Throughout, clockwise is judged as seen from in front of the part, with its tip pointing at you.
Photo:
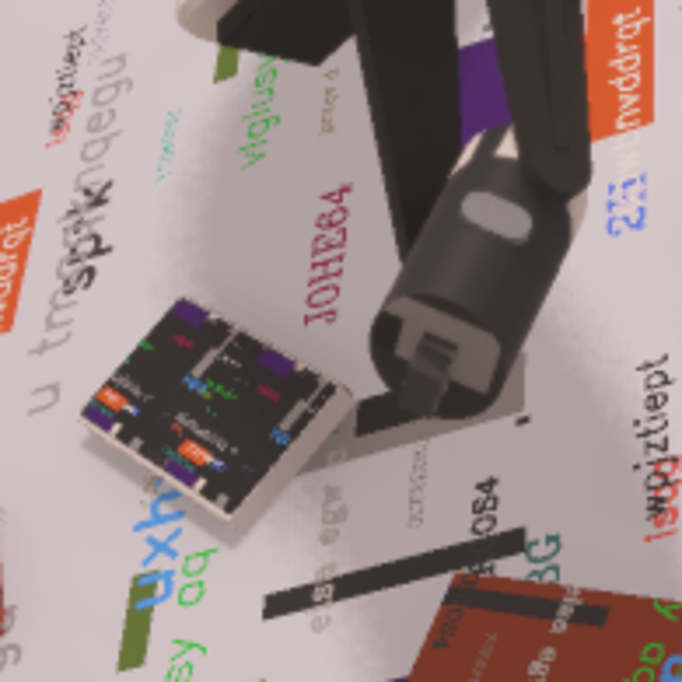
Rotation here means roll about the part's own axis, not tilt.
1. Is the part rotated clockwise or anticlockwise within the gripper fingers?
anticlockwise

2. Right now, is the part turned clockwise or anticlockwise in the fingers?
anticlockwise
